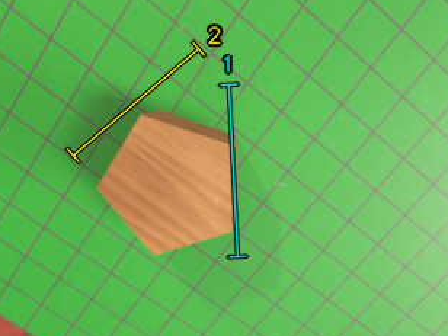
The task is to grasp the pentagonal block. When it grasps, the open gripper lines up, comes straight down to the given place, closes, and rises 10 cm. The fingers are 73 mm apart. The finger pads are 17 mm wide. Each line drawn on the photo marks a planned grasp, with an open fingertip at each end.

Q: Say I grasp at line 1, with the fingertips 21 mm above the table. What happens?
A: It's held firmly, and lifts cleanly.
